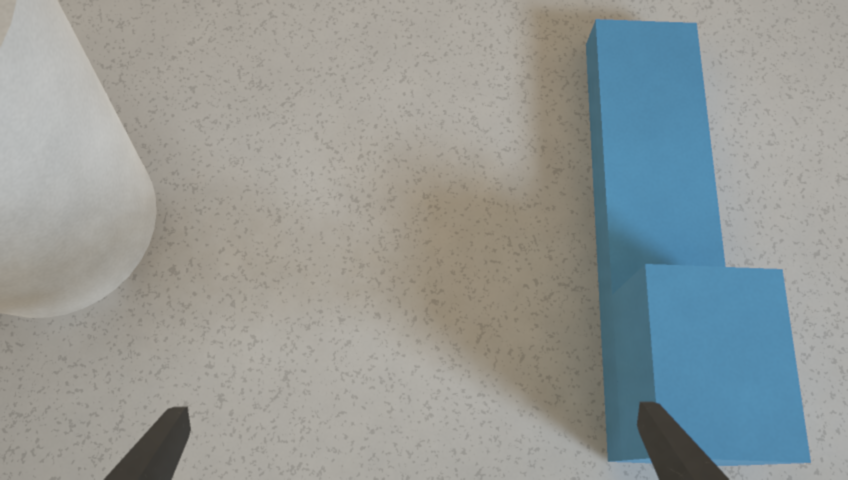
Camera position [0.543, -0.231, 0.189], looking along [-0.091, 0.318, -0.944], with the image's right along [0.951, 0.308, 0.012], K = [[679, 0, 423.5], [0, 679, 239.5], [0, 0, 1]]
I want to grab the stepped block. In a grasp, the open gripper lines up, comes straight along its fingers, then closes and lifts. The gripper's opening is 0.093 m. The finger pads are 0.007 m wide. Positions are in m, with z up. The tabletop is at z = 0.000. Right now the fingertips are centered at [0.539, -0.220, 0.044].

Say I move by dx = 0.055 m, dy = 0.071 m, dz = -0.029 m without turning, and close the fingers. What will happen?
It's held firmly, and lifts cleanly.

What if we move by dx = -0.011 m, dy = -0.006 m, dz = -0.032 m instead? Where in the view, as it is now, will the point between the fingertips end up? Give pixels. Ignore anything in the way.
[364, 435]

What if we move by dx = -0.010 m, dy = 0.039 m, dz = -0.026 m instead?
[425, 267]
